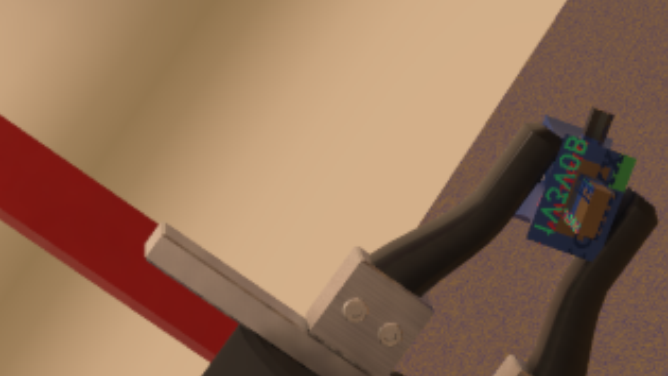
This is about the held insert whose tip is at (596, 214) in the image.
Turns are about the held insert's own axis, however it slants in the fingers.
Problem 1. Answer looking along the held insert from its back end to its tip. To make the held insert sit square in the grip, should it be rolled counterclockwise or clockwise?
counterclockwise
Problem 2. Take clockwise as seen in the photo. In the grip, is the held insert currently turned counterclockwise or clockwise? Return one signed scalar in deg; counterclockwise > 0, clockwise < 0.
16
